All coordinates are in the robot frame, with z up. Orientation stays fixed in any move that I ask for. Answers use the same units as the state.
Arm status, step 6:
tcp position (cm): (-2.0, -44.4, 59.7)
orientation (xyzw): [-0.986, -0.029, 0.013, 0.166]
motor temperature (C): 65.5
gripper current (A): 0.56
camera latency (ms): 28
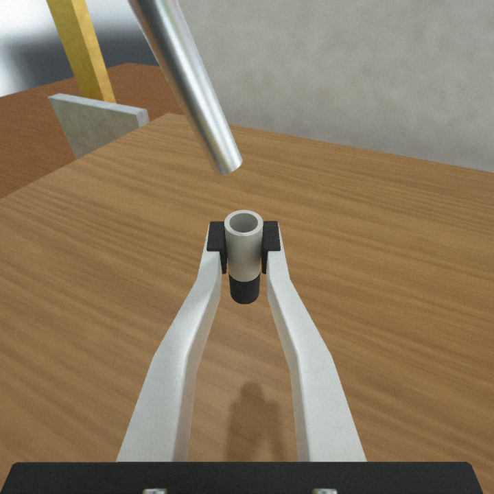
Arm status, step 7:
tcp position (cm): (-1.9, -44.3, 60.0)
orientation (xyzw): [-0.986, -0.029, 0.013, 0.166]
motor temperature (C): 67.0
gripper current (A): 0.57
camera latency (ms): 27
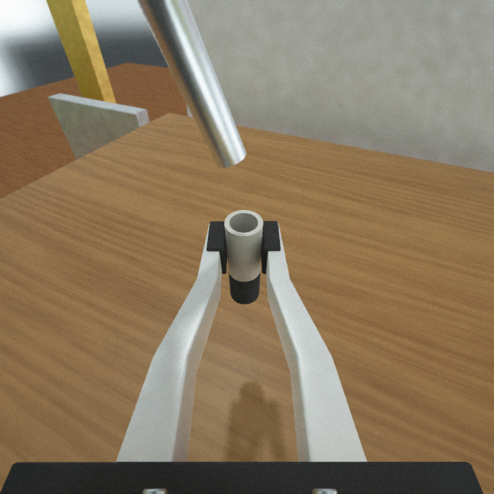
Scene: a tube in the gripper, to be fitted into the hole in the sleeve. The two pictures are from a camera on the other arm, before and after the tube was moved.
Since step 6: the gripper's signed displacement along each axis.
(0.1, 0.1, 0.3)
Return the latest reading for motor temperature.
67.0 C
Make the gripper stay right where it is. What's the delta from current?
(0.0, 0.0, 0.0)
